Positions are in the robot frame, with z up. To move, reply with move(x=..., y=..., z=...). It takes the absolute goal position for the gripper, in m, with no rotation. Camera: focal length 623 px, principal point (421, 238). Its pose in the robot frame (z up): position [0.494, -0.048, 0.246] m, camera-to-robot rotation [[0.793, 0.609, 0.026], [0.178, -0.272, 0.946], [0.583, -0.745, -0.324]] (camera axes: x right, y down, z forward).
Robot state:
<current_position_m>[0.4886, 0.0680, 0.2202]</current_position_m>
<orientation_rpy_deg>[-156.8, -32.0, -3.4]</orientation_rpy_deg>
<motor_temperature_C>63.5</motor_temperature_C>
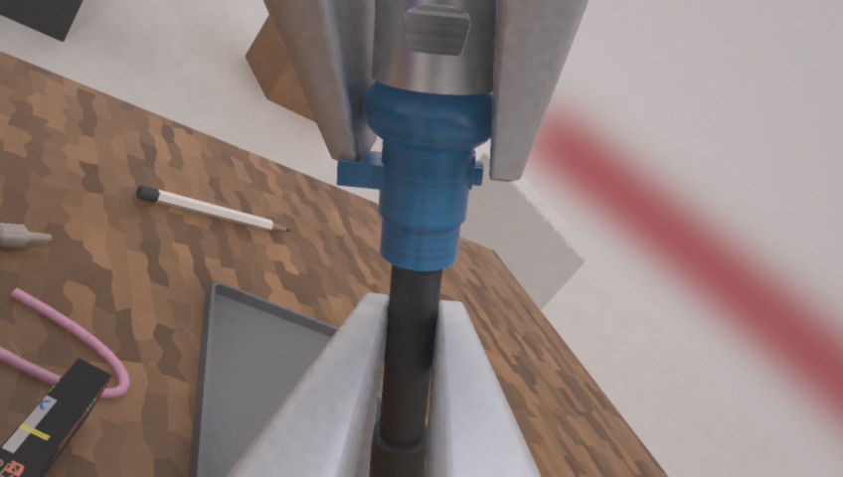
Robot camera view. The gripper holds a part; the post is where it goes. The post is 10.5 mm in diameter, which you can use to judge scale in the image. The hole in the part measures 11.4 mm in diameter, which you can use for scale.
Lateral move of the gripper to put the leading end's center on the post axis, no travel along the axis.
move(x=0.4886, y=0.0680, z=0.2202)
